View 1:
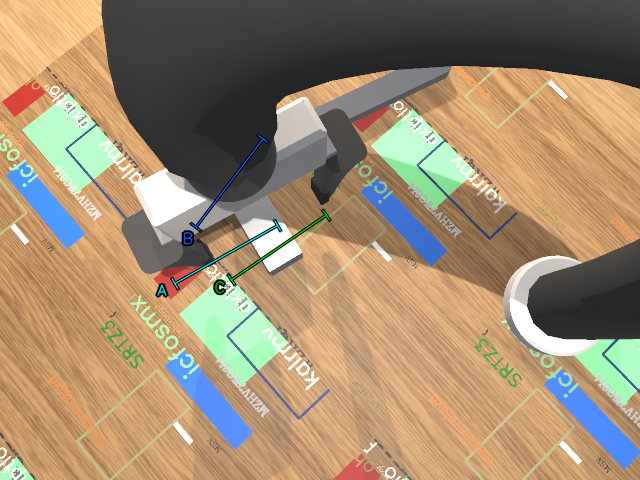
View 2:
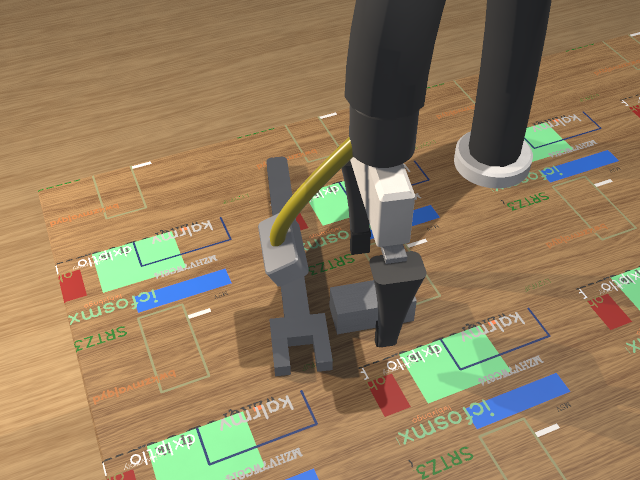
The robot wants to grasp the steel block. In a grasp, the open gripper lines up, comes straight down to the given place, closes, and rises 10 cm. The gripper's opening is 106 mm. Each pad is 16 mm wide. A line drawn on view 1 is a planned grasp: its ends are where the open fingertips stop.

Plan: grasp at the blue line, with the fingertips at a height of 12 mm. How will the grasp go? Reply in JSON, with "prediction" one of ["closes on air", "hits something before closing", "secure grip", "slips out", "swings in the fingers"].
{"prediction": "hits something before closing"}
